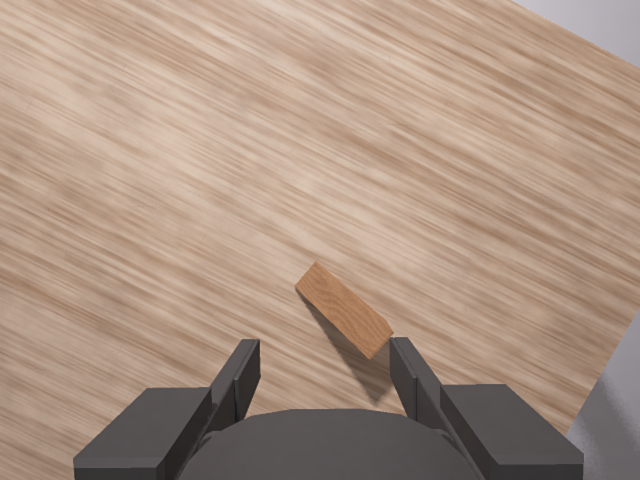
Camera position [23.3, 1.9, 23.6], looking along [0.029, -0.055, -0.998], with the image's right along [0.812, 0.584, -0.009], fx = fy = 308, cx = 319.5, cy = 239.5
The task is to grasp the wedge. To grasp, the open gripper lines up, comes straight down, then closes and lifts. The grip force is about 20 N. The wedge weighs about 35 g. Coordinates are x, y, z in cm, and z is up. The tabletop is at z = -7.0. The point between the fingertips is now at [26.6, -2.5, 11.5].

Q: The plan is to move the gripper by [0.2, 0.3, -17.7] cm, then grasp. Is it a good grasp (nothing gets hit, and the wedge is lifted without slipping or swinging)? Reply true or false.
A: false

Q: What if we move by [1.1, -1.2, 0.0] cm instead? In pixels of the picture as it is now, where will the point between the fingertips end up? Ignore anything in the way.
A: [329, 397]

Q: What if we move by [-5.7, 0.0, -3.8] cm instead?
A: [236, 262]
